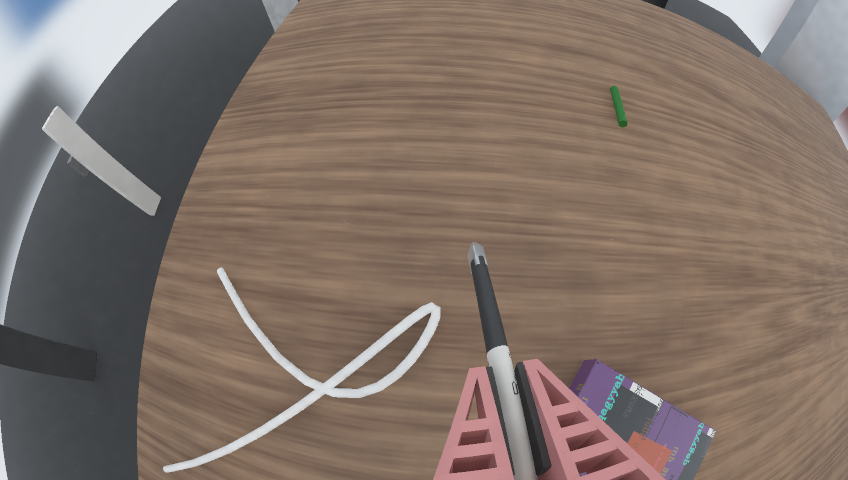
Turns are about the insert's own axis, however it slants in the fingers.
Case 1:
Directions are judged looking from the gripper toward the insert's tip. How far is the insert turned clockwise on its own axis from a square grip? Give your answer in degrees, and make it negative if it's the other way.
+17

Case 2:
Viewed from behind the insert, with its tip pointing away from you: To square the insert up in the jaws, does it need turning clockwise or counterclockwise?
Counterclockwise

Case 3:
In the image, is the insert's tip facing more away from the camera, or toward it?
Away

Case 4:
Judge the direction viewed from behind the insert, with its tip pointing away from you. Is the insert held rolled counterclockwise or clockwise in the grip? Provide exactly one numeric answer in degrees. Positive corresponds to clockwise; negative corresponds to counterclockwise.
+17
